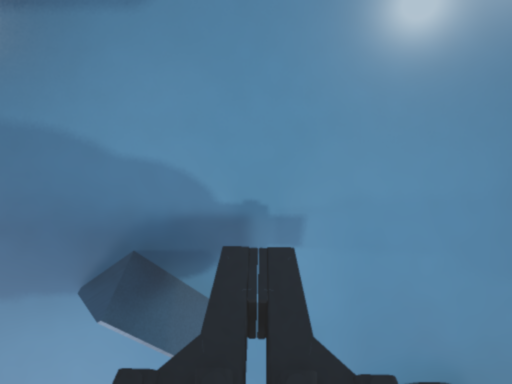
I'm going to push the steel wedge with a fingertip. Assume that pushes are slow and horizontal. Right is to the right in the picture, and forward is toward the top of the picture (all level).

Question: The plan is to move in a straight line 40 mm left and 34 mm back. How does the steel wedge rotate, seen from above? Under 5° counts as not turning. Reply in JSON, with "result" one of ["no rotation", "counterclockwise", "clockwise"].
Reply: {"result": "no rotation"}

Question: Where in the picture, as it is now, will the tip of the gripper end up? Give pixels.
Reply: (149, 324)
